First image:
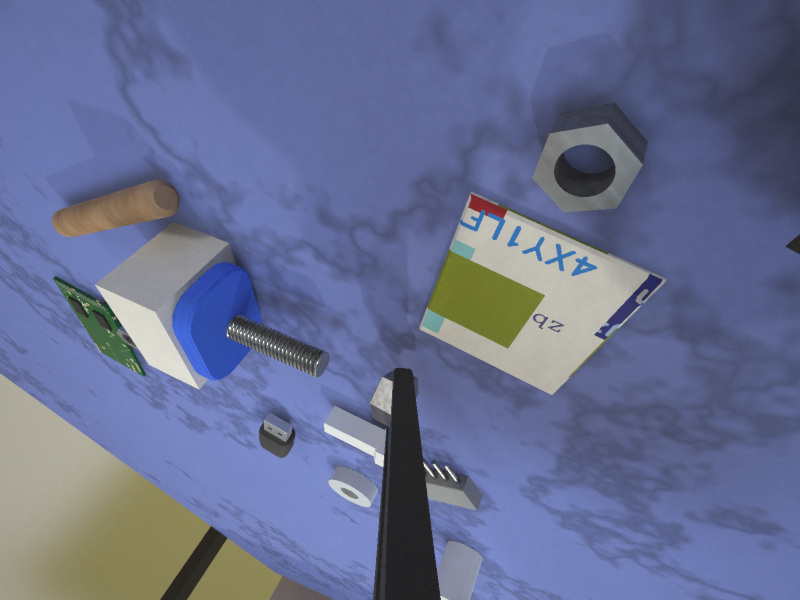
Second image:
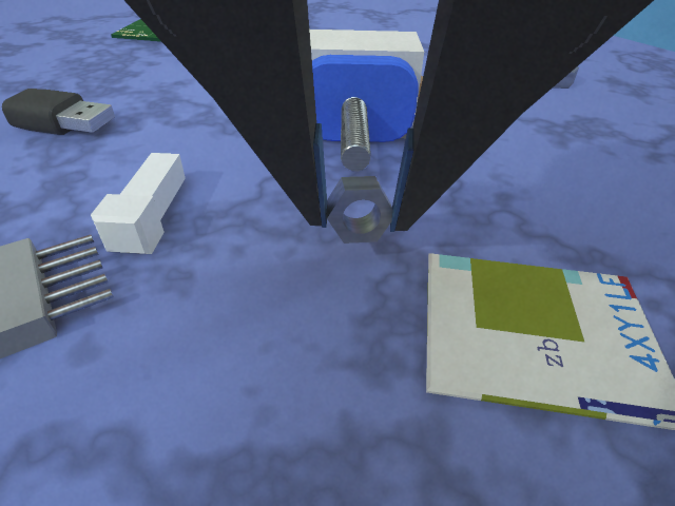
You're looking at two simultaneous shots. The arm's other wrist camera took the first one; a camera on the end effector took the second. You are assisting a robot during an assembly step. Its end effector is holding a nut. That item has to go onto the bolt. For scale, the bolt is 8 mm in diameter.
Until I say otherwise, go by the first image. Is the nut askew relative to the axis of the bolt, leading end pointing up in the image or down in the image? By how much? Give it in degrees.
4° up
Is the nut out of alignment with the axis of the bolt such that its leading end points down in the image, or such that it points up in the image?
up
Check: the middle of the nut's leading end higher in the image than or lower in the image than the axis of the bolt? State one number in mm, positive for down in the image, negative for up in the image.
0
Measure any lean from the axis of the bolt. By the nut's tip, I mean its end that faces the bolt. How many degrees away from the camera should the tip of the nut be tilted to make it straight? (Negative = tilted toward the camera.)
-10°
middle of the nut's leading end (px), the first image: (384, 392)
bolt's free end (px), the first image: (322, 365)
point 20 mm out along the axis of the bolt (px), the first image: (387, 393)
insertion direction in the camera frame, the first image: [-0.91, -0.34, 0.25]
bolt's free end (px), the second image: (355, 158)
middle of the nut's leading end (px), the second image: (357, 202)
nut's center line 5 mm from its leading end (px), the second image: (360, 213)
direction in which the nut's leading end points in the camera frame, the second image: [-0.11, -0.55, 0.83]
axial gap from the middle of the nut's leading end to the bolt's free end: 19 mm
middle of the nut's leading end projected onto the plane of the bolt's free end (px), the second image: (355, 158)
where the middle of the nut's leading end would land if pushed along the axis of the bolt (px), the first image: (322, 365)
